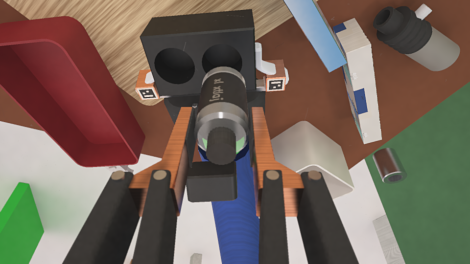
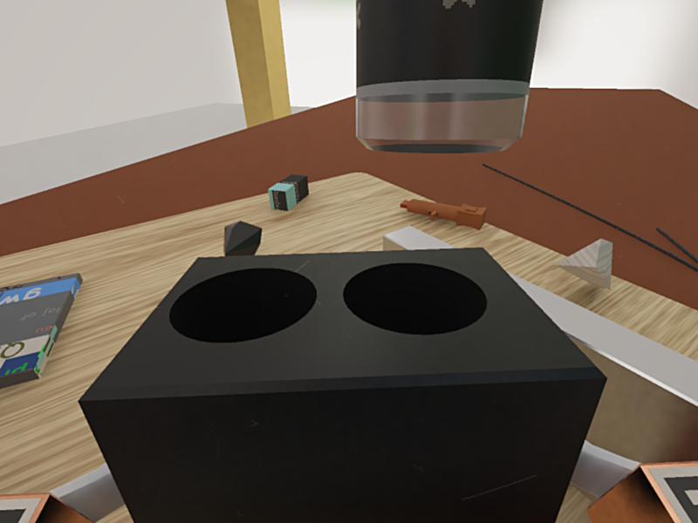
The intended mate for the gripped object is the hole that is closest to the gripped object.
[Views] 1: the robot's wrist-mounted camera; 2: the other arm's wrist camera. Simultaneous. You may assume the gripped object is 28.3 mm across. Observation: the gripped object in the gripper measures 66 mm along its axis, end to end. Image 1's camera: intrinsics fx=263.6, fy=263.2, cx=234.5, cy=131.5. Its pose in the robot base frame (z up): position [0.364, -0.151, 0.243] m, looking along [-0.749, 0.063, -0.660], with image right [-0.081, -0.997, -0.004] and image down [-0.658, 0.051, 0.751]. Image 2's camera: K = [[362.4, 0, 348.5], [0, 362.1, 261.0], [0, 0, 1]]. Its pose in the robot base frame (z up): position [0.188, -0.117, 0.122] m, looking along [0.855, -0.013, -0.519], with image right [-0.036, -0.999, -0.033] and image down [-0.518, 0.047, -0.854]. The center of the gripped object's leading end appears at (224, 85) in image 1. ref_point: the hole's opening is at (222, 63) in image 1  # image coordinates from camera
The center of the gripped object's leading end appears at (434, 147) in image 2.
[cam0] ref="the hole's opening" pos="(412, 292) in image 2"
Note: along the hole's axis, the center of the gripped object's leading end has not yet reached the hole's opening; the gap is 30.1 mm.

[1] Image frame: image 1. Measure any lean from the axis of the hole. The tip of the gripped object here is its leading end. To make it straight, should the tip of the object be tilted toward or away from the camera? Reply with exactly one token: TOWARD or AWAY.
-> TOWARD

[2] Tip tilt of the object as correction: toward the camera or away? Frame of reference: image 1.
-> As correction, the tip should be tilted 4° toward the camera.

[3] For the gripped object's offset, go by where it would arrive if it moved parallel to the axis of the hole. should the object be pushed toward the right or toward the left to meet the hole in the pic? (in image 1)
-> toward the left

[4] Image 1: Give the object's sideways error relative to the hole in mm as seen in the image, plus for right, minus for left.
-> +2.3 mm
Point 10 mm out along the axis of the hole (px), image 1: (221, 70)
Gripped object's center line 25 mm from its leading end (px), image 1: (223, 106)
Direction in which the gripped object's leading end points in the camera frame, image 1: [-0.01, -0.62, 0.78]
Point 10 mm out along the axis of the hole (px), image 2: (415, 249)
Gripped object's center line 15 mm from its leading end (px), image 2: (441, 52)
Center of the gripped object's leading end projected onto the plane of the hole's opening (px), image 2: (423, 292)
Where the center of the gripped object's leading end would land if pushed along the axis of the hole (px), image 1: (225, 63)

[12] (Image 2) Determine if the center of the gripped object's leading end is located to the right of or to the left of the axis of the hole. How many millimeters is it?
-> 2.3 mm right

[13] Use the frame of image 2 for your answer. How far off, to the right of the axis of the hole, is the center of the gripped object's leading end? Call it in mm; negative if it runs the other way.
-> 2.3
